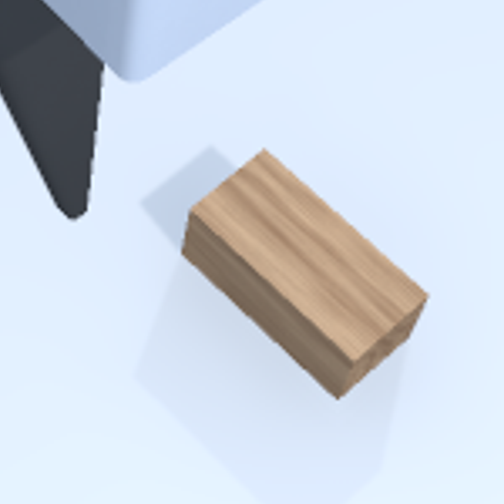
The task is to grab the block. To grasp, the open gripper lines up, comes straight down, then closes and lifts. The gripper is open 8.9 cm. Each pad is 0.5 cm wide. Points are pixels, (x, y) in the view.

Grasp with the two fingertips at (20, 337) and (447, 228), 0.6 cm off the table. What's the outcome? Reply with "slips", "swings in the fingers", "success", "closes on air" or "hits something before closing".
success
